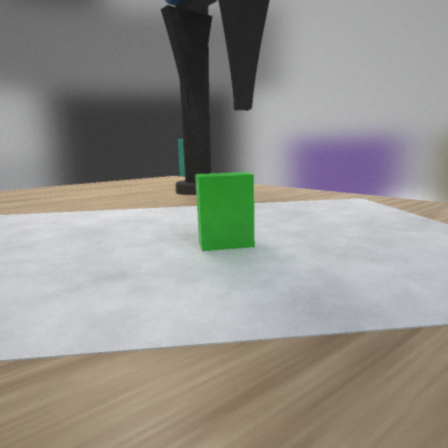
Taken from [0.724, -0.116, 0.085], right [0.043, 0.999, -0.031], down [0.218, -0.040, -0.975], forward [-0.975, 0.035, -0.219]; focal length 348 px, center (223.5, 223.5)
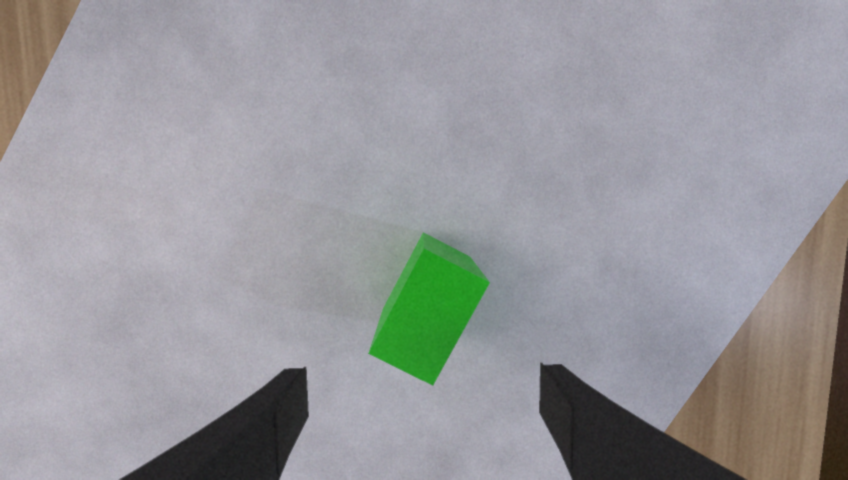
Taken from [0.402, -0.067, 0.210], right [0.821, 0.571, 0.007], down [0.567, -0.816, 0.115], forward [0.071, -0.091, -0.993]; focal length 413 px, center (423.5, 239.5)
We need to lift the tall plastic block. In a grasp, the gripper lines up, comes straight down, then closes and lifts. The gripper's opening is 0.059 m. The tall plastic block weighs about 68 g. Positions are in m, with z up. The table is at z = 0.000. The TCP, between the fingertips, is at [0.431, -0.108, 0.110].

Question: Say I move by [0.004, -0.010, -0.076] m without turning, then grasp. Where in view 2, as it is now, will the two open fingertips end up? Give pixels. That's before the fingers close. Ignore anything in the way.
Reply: [350, 331] and [484, 329]

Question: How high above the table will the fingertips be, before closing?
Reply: 0.034 m

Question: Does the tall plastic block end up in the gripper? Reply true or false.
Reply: true
